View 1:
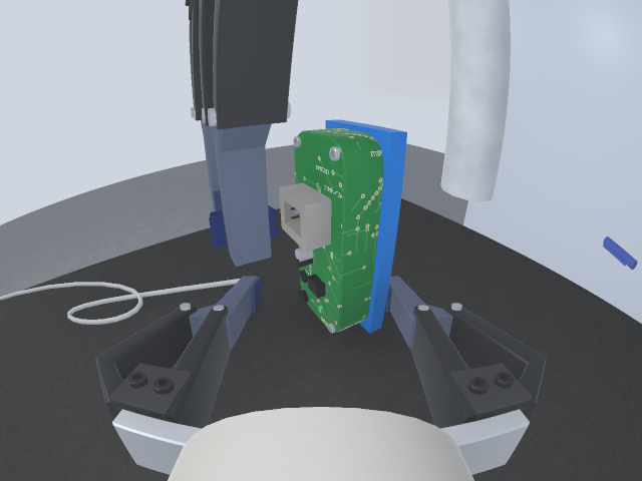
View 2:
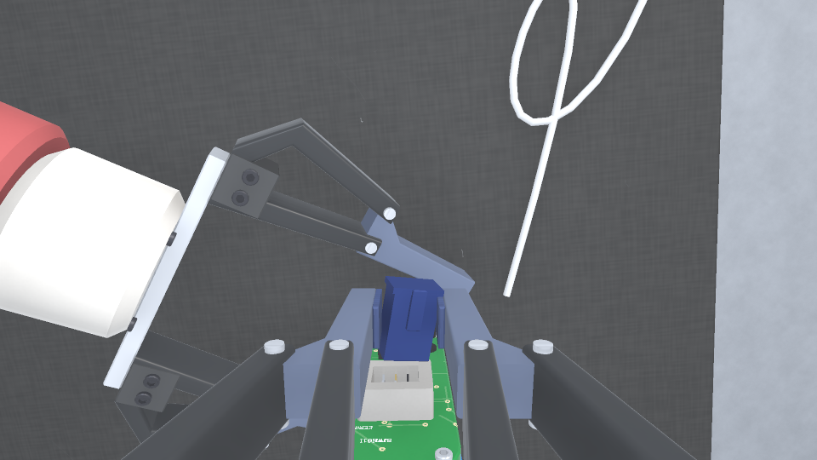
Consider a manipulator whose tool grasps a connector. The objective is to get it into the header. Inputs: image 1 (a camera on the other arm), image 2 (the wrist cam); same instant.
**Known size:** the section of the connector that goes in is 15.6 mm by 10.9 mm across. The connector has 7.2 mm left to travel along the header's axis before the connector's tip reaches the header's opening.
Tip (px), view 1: (273, 220)
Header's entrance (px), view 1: (292, 218)
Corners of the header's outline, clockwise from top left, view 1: (283, 199), (300, 212), (301, 237), (285, 223)
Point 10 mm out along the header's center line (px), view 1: (269, 223)
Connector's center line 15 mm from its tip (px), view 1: (237, 225)
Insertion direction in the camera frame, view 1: [0.86, -0.25, 0.43]
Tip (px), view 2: (401, 353)
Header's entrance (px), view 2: (395, 373)
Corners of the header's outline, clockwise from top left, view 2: (373, 366), (418, 365), (418, 381), (370, 382)
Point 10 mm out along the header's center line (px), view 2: (394, 346)
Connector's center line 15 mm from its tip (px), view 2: (409, 312)
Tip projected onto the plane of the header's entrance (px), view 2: (402, 373)
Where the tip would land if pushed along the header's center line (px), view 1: (289, 216)

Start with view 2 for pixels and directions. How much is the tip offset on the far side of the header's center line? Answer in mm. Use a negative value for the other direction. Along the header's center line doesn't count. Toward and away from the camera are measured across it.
0.0

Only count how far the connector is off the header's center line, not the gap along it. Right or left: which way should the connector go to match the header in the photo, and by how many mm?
Left, 2.4 mm

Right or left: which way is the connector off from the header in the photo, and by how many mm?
Right, 2.4 mm

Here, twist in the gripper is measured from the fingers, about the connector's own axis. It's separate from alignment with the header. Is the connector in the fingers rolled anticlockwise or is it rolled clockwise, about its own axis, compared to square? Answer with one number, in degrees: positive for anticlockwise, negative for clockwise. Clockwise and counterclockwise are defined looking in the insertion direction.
16

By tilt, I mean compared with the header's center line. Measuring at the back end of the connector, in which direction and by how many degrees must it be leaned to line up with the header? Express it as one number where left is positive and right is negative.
+11°

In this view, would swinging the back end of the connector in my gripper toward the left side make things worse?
No

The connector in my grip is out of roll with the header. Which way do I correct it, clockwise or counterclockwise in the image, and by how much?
Clockwise, by 16°.

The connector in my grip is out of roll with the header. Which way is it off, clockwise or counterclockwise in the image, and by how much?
Counterclockwise, by 16°.
